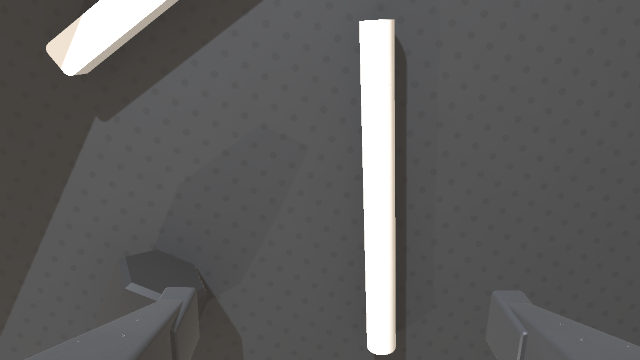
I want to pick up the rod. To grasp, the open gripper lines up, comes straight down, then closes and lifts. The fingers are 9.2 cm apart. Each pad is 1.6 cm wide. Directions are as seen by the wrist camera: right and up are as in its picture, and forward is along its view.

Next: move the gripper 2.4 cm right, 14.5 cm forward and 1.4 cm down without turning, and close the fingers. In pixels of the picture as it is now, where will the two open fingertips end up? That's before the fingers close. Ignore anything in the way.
(296, 269) and (443, 270)

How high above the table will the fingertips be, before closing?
1.0 cm

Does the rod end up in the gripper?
Yes
